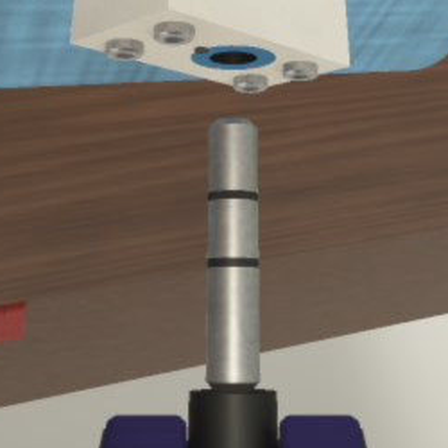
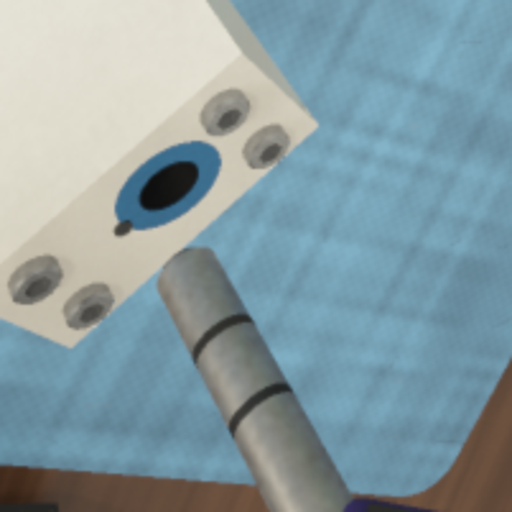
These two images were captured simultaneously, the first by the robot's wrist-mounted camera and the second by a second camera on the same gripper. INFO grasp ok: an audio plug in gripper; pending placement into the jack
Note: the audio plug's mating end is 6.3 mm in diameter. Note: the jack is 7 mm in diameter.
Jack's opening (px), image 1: x=233, y=58
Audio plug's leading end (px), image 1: x=232, y=121
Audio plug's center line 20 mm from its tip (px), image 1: x=232, y=291
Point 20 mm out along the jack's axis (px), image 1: x=233, y=210
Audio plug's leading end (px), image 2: x=182, y=263
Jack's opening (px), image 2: x=169, y=185
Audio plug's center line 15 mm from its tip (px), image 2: x=252, y=394
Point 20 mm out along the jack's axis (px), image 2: x=257, y=343
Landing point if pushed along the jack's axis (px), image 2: x=144, y=193
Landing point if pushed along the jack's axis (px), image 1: x=232, y=52
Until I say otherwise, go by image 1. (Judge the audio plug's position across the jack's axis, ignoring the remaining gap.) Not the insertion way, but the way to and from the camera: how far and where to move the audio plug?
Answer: 3 mm farther from the camera
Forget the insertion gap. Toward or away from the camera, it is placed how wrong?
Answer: Too much toward the camera
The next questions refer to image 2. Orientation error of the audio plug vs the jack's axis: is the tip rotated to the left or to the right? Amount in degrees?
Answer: 0°
